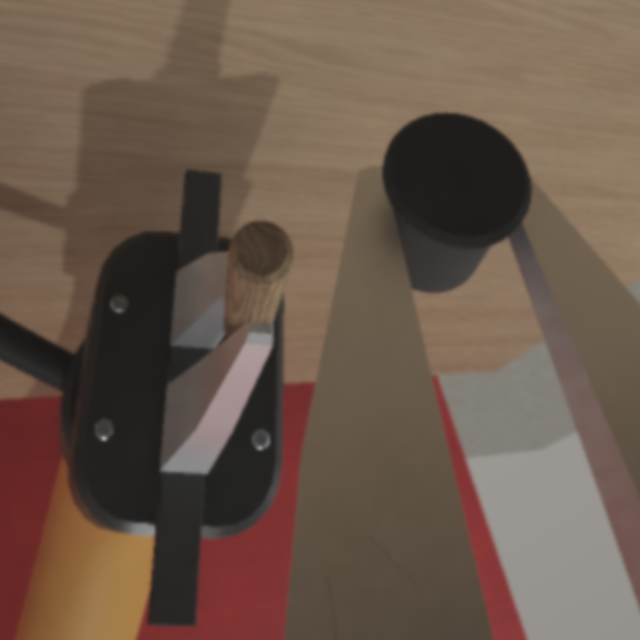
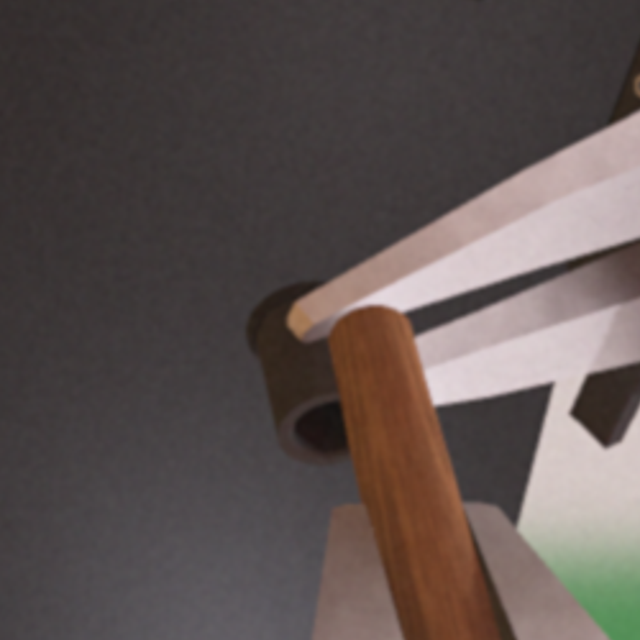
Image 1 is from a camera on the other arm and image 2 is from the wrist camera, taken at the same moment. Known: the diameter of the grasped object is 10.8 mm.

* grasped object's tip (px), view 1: (261, 249)
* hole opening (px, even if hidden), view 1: (426, 239)
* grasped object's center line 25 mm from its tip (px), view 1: (254, 288)
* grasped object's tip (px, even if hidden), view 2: (368, 329)
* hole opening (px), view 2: (333, 430)
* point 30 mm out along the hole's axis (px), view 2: (379, 604)
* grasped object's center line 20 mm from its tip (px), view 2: (395, 443)
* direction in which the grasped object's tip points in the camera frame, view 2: [-0.01, -0.65, 0.76]
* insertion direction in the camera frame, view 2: [-0.08, -0.68, 0.72]
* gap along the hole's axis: 5 mm
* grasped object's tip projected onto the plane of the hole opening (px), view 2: (360, 304)
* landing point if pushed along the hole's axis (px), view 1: (262, 238)
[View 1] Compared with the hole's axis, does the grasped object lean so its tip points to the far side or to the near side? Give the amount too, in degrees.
near side, 3 degrees
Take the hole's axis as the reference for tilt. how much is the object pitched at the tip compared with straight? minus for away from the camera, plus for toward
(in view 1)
+3°
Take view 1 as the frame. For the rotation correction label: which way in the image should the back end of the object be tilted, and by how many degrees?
Right, 4°
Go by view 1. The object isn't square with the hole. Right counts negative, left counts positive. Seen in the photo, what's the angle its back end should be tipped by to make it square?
-4°
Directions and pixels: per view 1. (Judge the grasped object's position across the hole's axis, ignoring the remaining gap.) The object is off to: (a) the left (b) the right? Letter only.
a
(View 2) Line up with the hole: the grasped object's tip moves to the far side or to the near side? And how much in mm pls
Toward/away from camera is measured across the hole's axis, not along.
far side, 25 mm
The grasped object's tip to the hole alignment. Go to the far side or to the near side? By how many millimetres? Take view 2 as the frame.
far side, 25 mm
